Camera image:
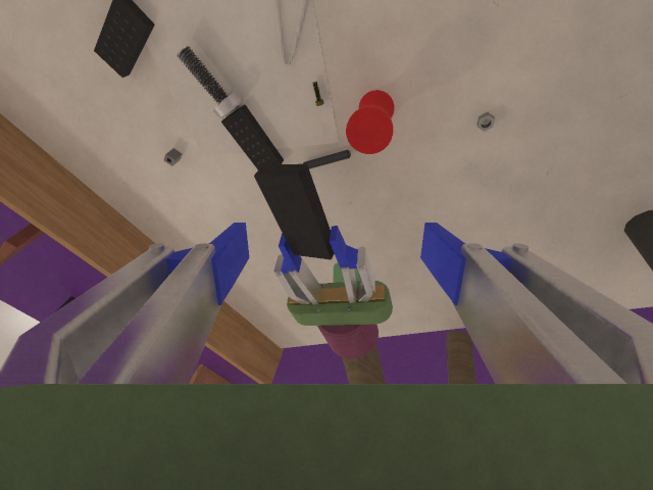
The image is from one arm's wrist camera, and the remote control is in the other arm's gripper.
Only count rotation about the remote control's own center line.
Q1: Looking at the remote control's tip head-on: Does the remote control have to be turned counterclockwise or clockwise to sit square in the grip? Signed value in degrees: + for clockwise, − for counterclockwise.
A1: -15
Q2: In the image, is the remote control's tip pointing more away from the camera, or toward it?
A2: Toward
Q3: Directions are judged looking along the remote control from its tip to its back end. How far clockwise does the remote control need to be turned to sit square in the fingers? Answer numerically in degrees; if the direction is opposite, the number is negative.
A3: -15
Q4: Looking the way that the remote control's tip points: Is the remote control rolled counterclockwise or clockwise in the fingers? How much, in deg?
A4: 15° counterclockwise
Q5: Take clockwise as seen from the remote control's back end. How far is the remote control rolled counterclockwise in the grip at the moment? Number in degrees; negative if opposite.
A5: 15
